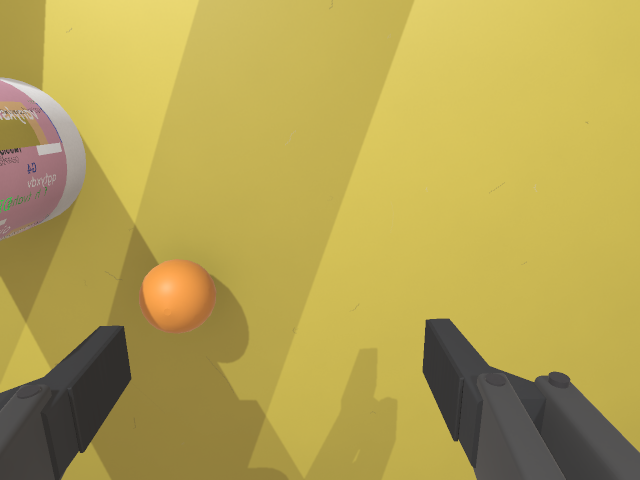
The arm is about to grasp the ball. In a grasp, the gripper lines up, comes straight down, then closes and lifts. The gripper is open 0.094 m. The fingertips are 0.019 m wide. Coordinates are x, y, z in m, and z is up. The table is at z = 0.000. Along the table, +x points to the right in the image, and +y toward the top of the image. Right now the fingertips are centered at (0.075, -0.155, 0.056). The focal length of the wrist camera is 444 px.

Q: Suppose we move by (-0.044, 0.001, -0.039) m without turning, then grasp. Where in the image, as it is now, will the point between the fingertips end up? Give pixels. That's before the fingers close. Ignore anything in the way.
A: (172, 298)

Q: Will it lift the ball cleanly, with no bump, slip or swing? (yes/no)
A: yes

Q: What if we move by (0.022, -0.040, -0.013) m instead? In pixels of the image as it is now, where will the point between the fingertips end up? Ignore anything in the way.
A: (341, 424)

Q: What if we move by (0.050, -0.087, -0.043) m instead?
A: (394, 465)
